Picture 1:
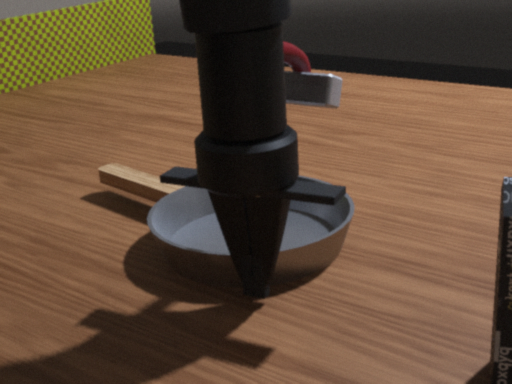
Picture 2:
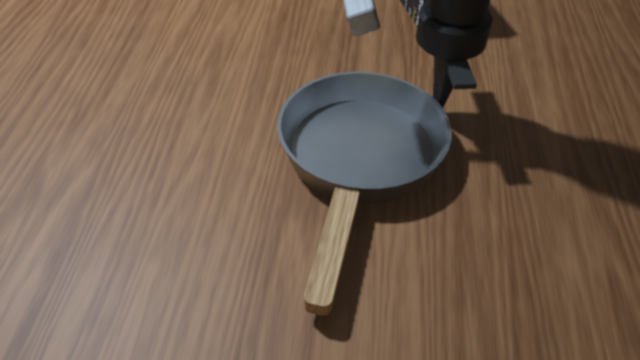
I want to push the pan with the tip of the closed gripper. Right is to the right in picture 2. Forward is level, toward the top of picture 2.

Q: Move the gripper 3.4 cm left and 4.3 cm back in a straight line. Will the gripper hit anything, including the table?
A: Yes.
